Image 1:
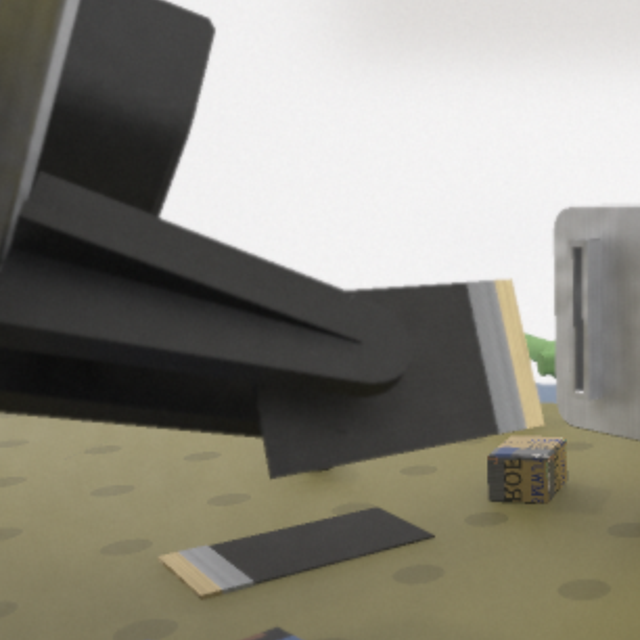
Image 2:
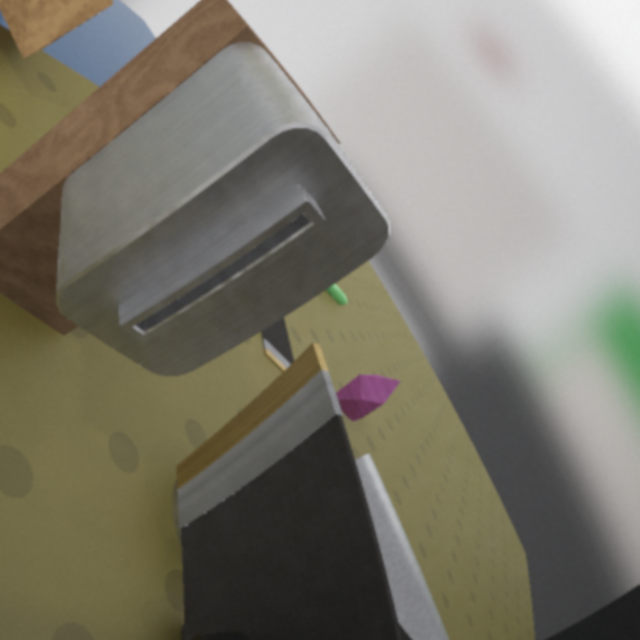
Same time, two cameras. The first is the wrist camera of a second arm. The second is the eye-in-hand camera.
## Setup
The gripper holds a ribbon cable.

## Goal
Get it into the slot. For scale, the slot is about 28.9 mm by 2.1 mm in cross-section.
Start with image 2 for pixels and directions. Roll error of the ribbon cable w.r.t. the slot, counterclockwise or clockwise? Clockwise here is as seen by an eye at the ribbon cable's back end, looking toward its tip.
Counterclockwise
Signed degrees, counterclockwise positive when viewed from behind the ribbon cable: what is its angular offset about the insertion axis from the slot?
+19
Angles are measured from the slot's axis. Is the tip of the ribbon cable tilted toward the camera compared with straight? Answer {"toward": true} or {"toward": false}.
{"toward": false}
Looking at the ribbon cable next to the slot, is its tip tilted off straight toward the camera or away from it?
Its tip is tilted off away from the camera.
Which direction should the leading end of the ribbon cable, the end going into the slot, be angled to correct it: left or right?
left
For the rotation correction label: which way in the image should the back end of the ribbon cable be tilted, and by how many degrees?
Right, 2°
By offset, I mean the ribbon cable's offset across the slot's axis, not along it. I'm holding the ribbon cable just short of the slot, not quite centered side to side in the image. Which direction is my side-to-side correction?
Rightward.
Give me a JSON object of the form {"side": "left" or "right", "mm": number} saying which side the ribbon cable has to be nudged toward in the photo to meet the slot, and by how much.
{"side": "right", "mm": 1}
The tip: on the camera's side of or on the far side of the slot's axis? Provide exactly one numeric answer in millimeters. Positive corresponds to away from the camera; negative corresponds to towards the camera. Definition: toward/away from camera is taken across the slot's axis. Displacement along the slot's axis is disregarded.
6
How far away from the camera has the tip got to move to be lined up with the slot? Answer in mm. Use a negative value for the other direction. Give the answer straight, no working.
-6
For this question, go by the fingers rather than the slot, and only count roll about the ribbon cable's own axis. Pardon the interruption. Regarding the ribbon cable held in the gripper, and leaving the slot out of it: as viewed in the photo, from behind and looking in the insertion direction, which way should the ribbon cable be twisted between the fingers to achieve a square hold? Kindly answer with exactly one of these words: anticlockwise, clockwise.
anticlockwise
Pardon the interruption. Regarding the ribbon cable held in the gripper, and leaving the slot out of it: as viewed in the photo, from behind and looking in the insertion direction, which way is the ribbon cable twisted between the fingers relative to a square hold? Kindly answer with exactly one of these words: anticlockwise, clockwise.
clockwise
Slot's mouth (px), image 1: (578,320)
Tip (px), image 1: (526,351)
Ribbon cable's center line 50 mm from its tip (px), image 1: (256,387)
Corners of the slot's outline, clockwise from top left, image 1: (573,248), (580,248), (582,391), (575,390)
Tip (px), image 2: (241,413)
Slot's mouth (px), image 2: (220,279)
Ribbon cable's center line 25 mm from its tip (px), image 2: (269,604)
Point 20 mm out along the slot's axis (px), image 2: (249,400)
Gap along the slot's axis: 18 mm
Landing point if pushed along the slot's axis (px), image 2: (218,309)
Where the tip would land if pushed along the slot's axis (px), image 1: (595,340)
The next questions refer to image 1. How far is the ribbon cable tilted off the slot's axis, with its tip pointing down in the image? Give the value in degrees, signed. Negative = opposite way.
1
